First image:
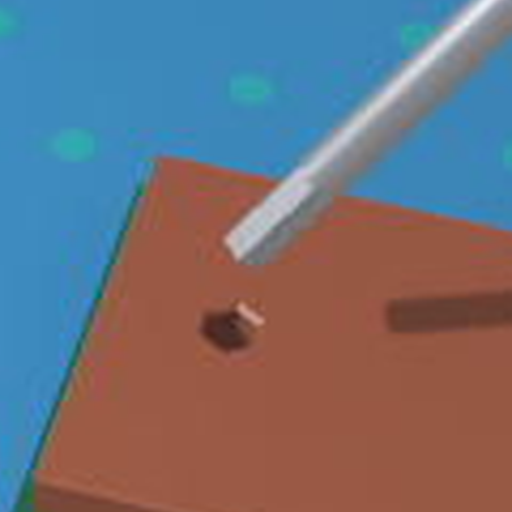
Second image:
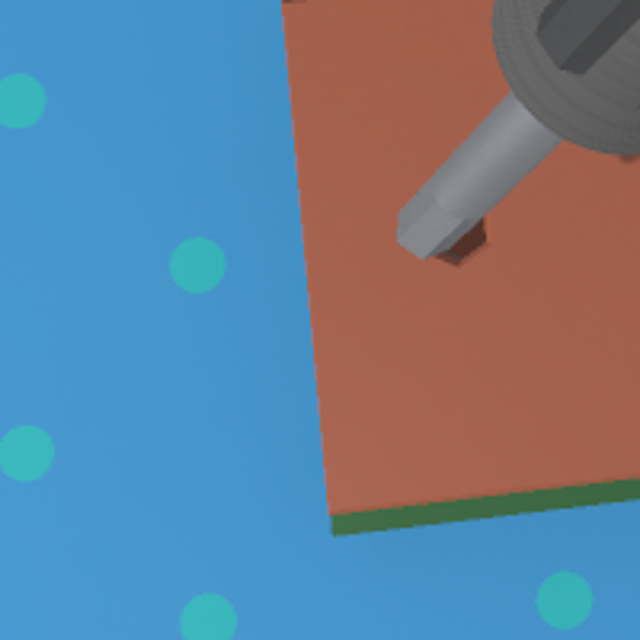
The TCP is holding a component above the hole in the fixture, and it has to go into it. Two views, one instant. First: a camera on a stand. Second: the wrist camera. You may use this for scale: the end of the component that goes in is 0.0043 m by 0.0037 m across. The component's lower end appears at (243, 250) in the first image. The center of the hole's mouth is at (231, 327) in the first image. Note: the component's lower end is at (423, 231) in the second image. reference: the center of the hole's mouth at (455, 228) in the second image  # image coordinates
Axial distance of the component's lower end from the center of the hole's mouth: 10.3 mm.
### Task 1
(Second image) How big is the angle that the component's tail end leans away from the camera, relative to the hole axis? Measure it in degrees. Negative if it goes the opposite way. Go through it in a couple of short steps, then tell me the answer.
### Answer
Tip at (423, 231)
30 mm back along its center line: (567, 84)
If it were straight, that would be at (270, 204)
The difference has a component of 239.2 px toward the camera
At about 17.54 px/mm, that's 239.2 / 17.54 = 13.6 mm
Its tail end leans asin(13.6 / 30) = 27° that way, so its tip points away from the camera
Final answer: -27
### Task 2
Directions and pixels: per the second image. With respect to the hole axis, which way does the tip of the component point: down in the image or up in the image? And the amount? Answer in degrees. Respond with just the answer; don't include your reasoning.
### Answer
19° down
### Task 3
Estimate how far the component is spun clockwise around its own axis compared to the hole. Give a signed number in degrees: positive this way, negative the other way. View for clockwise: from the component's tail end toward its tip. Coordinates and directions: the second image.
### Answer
+9
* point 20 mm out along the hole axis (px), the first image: (248, 156)
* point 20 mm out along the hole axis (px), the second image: (373, 212)
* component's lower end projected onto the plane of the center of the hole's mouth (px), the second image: (462, 238)
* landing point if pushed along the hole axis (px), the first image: (234, 335)
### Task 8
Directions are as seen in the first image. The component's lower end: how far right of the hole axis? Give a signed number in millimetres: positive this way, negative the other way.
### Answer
+0.3
